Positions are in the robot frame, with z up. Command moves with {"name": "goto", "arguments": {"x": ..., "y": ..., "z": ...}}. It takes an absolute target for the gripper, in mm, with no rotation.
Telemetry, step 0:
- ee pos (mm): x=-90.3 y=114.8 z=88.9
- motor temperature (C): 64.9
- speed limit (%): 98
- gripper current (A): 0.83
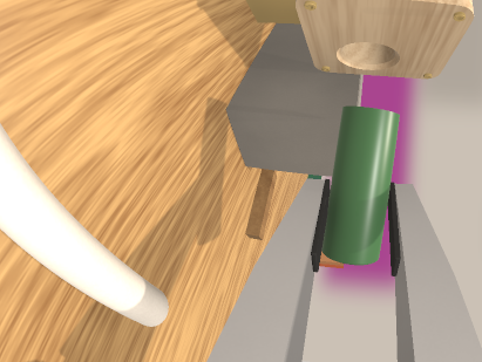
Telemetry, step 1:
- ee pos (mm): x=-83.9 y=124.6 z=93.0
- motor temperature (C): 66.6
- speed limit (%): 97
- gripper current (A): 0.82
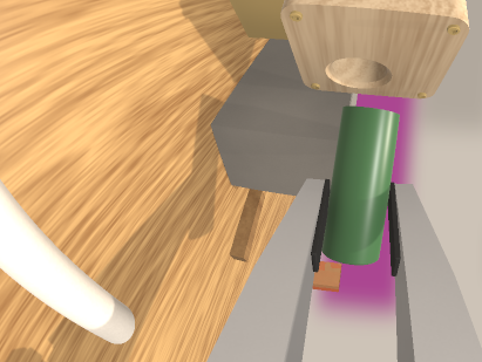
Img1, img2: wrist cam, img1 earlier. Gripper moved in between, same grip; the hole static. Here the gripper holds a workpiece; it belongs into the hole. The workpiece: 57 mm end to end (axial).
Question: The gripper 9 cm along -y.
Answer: {"name": "goto", "arguments": {"x": -83.9, "y": 34.6, "z": 93.0}}
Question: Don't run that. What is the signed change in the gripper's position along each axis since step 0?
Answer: x=6.4 y=9.8 z=4.1
